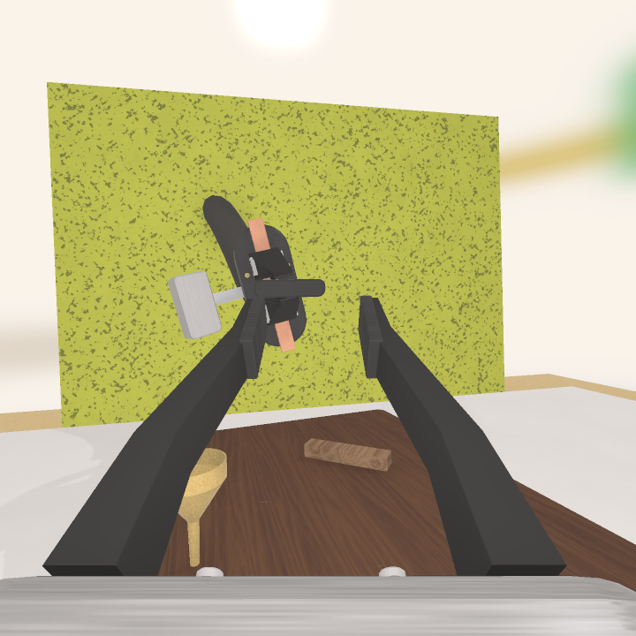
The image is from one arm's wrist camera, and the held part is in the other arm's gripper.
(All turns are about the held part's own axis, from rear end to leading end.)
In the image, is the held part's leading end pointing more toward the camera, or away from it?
Toward
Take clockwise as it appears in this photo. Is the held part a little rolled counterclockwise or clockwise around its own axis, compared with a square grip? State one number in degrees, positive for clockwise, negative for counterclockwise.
12
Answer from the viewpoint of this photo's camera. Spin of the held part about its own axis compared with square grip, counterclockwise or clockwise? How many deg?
Clockwise, 12°
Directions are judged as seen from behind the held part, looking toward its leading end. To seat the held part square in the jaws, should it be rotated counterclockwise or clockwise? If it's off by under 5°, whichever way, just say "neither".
Clockwise
